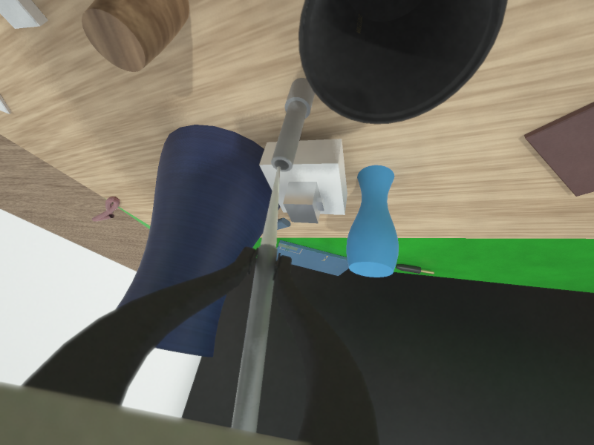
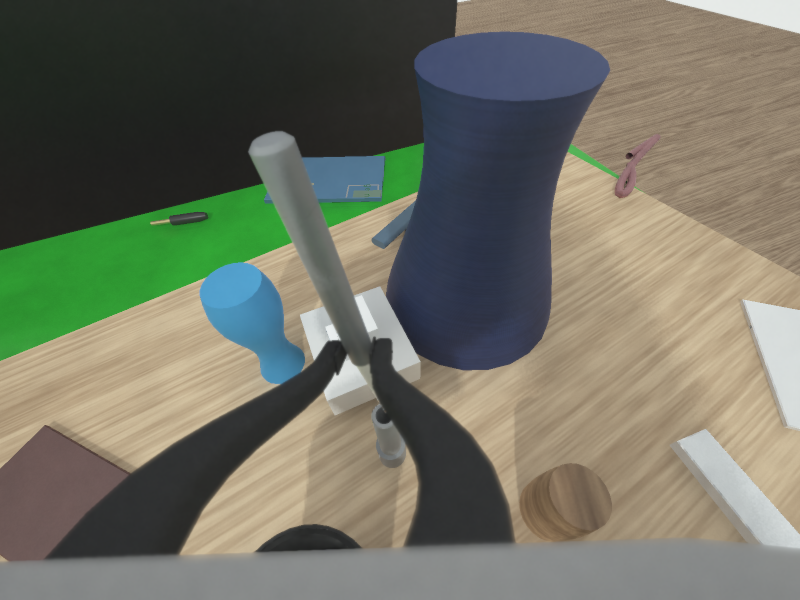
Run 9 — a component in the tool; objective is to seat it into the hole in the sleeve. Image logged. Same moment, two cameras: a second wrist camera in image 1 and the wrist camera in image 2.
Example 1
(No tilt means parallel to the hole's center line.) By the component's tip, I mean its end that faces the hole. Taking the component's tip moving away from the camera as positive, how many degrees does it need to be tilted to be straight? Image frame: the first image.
4°

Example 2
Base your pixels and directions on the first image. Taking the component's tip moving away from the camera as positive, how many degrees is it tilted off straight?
-4°

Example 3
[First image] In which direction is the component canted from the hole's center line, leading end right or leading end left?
Left

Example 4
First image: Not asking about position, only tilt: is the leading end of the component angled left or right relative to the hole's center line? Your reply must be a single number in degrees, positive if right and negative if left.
-7

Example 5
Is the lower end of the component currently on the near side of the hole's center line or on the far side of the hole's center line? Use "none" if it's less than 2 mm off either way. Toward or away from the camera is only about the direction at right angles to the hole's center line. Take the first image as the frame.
none

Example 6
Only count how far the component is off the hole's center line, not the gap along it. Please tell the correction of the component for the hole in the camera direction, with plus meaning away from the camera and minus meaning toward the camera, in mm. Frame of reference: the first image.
-1.2 mm
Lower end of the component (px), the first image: (278, 167)
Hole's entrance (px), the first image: (281, 164)
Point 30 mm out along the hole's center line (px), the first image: (266, 218)
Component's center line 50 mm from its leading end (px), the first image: (265, 269)
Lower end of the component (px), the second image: (386, 411)
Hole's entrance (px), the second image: (384, 415)
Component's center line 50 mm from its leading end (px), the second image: (355, 338)
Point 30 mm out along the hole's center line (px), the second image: (377, 383)
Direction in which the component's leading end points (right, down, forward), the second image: [0.16, 0.67, 0.73]
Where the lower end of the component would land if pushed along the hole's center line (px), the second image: (386, 412)
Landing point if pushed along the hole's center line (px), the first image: (279, 165)
